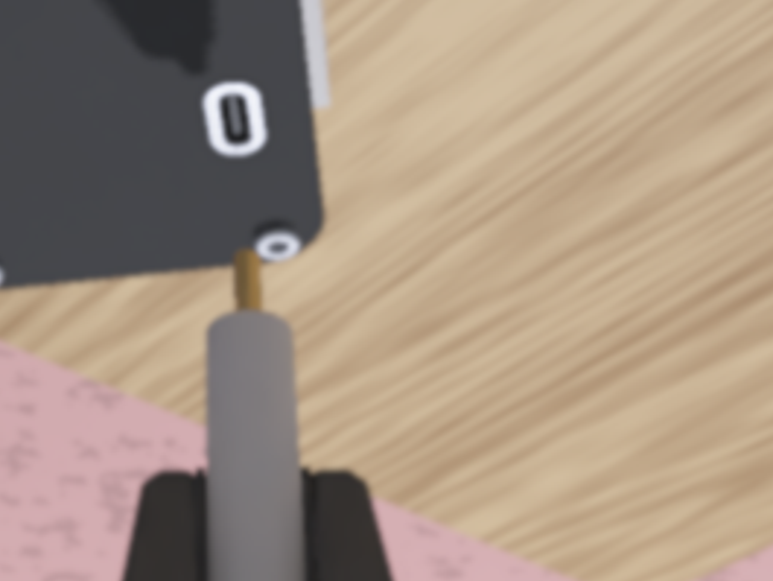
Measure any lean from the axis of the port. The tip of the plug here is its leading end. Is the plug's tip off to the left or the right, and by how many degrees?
The right, 3°

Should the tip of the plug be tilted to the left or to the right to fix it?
The tip should be tilted to the left.

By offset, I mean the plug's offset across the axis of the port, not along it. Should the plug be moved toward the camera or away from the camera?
away from the camera

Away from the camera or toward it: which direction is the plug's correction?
Away from the camera.

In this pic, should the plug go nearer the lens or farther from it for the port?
Farther
